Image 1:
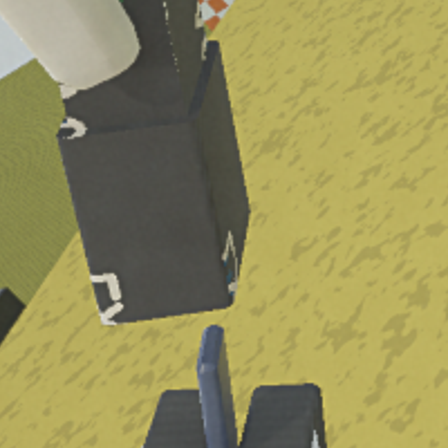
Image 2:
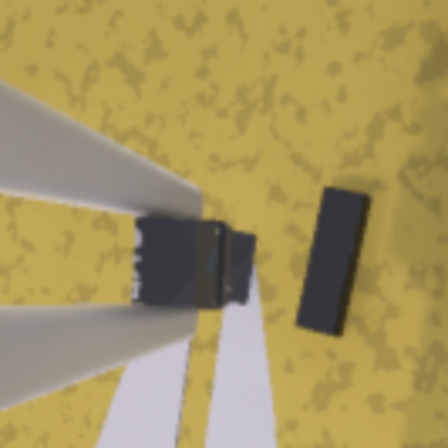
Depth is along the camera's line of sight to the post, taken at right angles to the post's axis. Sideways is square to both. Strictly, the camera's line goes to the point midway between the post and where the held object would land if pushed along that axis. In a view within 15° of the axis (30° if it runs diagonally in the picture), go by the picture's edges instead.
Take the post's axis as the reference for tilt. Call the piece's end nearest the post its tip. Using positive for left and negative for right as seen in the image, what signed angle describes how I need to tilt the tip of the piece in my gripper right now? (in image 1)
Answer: 3.0°

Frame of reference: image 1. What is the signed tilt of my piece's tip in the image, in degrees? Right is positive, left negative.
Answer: 3.0°

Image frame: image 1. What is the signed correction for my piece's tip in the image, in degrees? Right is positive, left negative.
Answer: -3.0°

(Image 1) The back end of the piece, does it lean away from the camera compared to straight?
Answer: Yes

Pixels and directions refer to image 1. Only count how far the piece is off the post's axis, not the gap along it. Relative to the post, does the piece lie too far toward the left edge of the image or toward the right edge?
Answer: It lies too far toward the left edge.

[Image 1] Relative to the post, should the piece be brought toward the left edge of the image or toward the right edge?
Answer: It should be brought toward the right edge.

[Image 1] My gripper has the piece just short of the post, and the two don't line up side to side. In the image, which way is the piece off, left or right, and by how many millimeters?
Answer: Left, 1.4 mm

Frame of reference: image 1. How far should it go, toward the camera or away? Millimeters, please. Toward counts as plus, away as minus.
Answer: +1.8 mm
